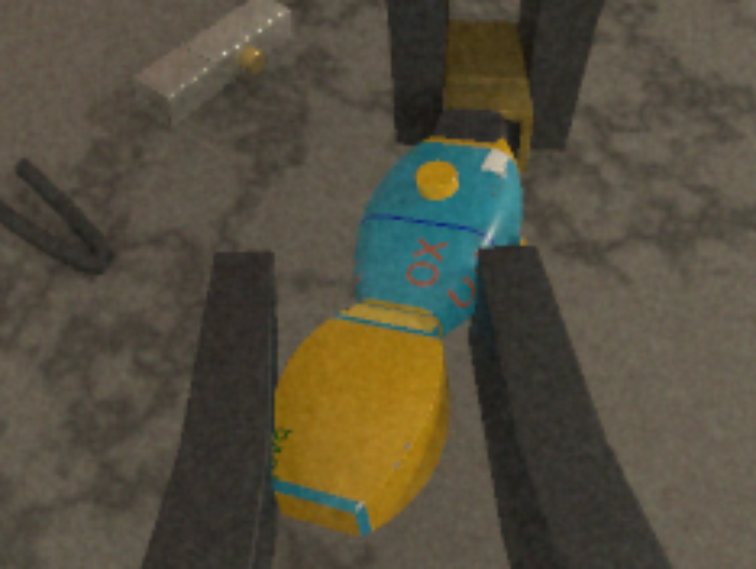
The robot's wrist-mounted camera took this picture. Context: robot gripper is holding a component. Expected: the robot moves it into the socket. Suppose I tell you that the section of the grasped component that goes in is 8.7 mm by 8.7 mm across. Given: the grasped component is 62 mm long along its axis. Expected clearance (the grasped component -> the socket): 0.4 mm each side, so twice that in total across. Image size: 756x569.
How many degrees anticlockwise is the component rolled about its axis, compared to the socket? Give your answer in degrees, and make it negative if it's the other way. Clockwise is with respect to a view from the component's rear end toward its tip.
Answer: 12
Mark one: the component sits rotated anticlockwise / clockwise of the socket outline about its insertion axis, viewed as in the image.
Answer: anticlockwise
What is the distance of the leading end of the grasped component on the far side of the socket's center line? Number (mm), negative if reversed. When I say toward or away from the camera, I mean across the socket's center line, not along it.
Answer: -5
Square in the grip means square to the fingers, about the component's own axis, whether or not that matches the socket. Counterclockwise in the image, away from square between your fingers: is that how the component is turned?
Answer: Yes
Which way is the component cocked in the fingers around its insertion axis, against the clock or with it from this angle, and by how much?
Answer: Against the clock, 11°
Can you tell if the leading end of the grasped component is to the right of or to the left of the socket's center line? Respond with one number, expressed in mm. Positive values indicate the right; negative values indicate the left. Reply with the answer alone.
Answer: 0
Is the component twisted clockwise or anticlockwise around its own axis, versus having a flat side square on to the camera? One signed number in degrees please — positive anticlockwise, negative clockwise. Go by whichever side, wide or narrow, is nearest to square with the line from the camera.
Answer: 24
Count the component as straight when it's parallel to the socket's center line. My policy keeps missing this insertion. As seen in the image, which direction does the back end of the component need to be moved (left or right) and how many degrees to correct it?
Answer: Right, 19 degrees
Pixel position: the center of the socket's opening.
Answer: (487, 144)
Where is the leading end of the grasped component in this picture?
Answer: (482, 124)
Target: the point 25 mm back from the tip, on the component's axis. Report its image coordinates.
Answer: (430, 248)
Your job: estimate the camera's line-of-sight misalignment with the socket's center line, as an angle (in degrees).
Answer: 43
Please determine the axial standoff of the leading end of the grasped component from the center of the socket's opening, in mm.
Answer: 1
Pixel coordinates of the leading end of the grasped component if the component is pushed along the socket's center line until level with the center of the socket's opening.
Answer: (482, 119)
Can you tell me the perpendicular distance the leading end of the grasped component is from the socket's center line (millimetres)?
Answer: 5
